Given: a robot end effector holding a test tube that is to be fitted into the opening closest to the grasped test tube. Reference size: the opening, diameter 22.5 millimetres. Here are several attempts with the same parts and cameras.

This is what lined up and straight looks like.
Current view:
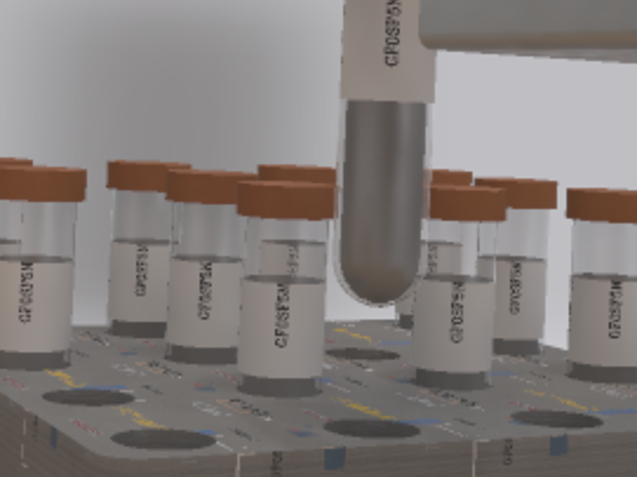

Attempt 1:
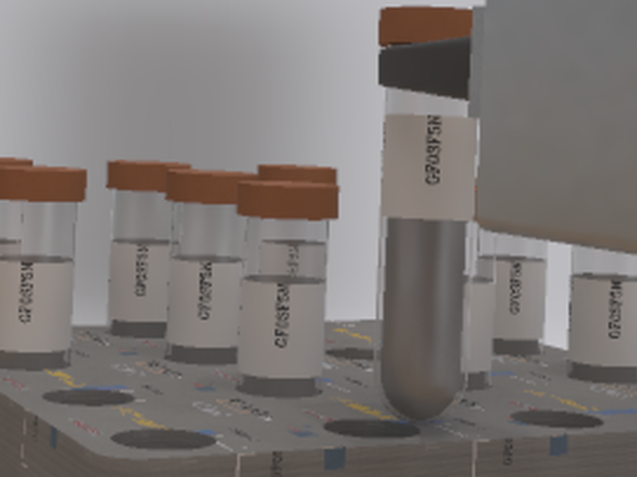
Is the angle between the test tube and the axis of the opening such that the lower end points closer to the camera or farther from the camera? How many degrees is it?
closer, 2 deg
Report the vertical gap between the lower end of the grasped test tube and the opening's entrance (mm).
1.4 mm

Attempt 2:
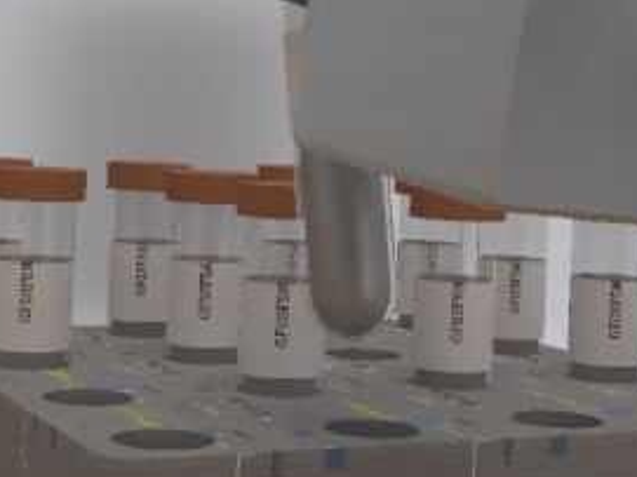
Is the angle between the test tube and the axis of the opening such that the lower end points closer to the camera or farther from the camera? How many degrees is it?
closer, 3 deg
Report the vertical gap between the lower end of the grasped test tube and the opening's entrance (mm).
20.6 mm

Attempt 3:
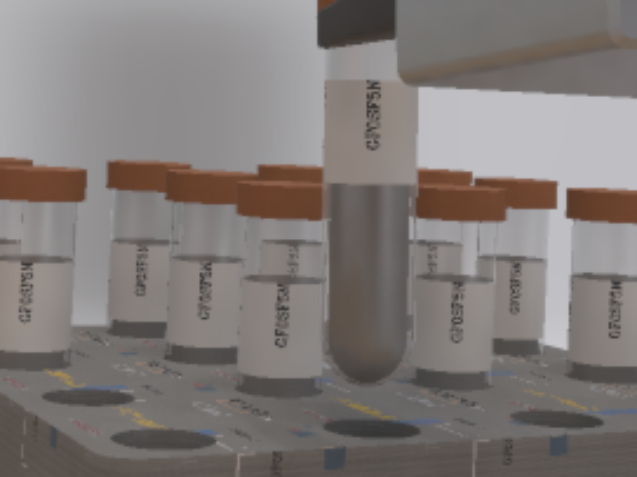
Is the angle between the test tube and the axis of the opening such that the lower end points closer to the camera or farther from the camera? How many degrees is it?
0 deg
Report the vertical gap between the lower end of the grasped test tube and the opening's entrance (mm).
8.9 mm

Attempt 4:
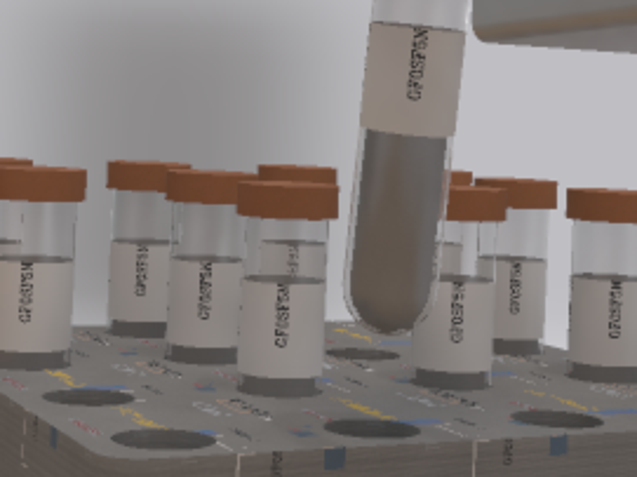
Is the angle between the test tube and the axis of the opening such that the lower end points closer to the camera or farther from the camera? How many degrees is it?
farther, 5 deg
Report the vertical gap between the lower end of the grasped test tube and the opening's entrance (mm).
21.9 mm

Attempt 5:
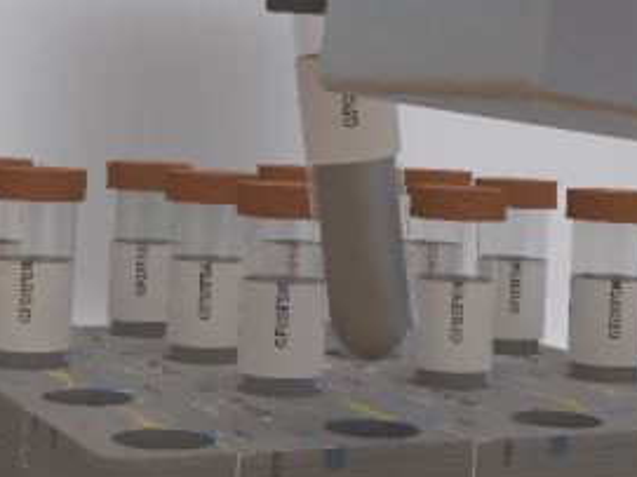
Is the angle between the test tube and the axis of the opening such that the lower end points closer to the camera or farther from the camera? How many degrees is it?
farther, 5 deg
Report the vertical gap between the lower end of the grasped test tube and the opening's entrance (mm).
15.9 mm

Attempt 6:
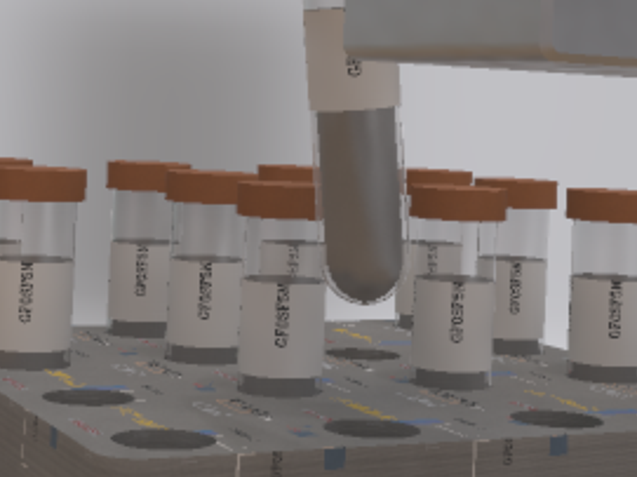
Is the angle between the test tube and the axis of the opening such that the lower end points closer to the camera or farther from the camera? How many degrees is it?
farther, 4 deg
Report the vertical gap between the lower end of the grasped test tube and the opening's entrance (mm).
26.7 mm

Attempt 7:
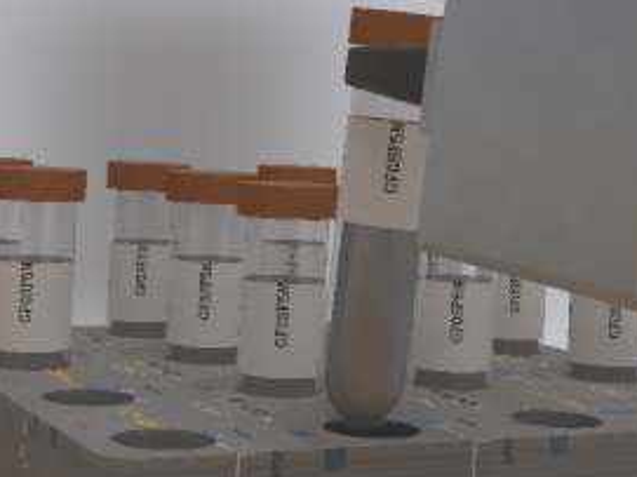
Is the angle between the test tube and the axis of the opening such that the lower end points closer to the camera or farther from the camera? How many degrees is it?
farther, 1 deg
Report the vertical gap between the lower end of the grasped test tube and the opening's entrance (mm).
0.3 mm
